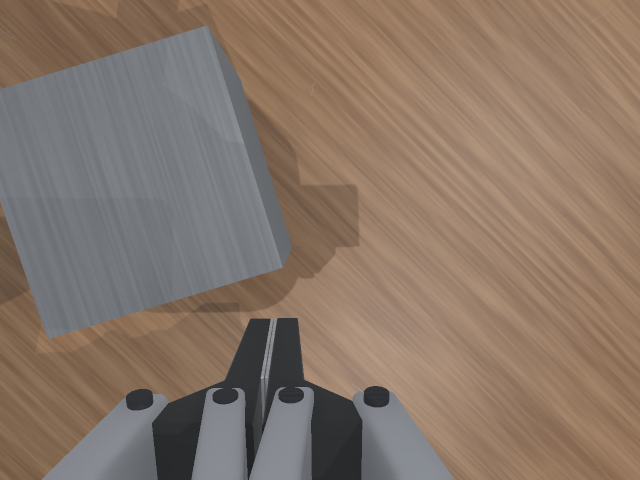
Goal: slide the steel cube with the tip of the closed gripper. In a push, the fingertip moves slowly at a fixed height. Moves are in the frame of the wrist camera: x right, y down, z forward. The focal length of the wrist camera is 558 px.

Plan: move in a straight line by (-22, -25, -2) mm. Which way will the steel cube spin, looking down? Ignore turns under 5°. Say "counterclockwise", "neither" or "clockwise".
neither
